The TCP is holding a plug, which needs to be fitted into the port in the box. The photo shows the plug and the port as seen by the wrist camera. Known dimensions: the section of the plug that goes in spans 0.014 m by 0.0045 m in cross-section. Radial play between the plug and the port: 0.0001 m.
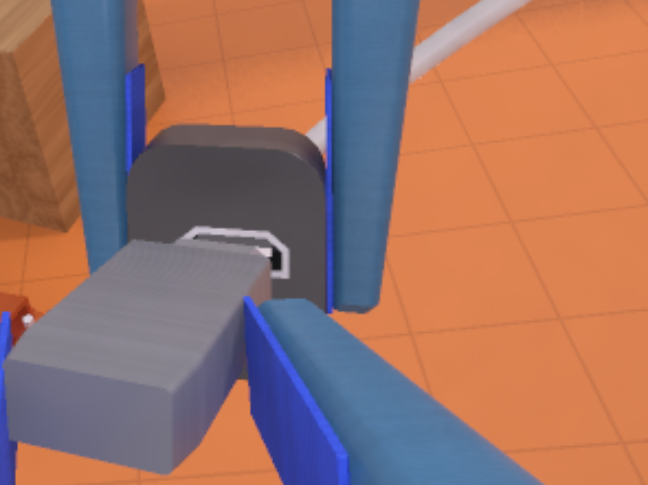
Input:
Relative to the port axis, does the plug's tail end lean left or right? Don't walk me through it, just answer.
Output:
left
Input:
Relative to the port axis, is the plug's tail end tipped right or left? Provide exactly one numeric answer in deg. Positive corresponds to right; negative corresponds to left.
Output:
-8
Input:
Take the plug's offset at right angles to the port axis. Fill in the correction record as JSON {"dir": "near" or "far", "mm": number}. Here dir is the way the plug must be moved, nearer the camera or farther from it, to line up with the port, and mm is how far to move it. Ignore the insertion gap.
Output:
{"dir": "far", "mm": 4.5}
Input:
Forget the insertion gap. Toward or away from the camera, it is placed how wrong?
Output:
Too much toward the camera
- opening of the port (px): (232, 251)
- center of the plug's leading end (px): (217, 258)
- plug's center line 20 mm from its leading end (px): (173, 309)
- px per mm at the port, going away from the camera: 6.5
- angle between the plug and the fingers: 24°
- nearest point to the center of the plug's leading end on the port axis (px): (219, 293)
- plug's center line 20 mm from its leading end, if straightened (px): (198, 315)
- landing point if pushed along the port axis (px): (230, 219)
